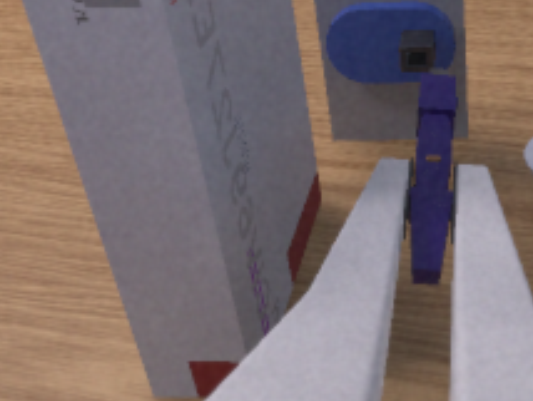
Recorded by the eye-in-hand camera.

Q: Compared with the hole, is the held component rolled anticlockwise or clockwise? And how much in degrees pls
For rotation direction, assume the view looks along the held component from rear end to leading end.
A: Hard to tell from this view: somewhere between 20° clockwise and 14° anticlockwise. I'd look again from closer, or from another side.

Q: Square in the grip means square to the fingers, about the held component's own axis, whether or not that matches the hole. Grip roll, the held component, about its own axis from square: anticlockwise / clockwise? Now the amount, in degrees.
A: Hard to tell from this view: somewhere between 16° clockwise and 19° anticlockwise. A closer look or another angle would help.

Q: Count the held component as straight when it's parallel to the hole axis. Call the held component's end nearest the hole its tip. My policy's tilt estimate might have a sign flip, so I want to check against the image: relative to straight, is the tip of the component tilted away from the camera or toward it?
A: The tip is tilted away from the camera.

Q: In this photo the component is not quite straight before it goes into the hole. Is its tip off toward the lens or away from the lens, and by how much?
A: Away from the lens, 2°

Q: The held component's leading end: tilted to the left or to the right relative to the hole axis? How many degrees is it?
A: 0°

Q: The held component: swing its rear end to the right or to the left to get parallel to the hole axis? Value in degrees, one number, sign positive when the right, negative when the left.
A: 0

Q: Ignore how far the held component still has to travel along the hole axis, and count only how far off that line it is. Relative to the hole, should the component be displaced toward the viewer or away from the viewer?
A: Away from the viewer

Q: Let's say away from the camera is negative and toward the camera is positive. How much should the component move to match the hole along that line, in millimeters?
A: -1.6 mm

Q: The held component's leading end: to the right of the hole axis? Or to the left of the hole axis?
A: Right

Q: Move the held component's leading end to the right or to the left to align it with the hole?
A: Left
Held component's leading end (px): x=438, y=72
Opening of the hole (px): x=416, y=59
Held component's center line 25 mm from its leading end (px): x=436, y=114
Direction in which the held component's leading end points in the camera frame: [-0.01, -0.52, 0.85]
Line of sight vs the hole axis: 24°
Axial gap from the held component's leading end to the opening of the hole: 9.6 mm
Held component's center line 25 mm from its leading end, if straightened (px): x=435, y=118
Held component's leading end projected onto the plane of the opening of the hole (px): x=440, y=56
